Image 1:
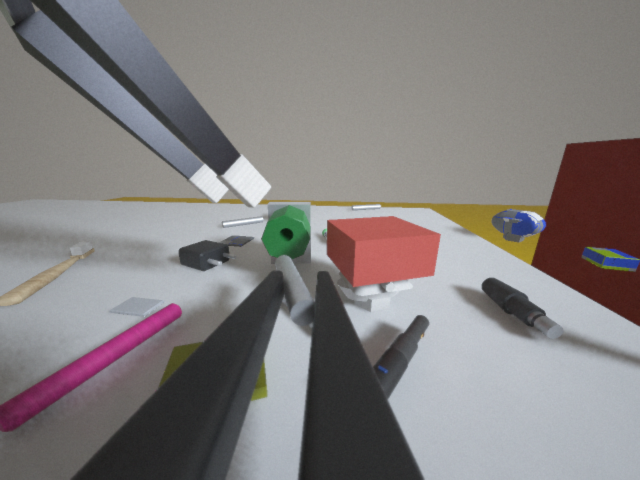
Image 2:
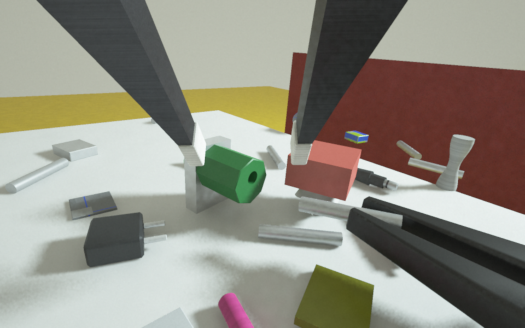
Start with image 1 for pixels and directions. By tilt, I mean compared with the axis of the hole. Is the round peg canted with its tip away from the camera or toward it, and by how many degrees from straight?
Tip away from the camera, 9°
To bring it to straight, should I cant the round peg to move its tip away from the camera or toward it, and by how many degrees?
Tip toward the camera, 9°
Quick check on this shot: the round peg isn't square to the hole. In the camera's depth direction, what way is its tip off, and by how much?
Away from the camera, 9°
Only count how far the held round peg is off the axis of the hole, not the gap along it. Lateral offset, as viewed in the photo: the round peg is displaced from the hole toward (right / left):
Right
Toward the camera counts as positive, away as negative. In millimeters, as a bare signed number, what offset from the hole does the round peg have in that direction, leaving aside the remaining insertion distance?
-5.2
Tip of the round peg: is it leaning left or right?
Left.
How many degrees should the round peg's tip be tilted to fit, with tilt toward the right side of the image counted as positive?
11°
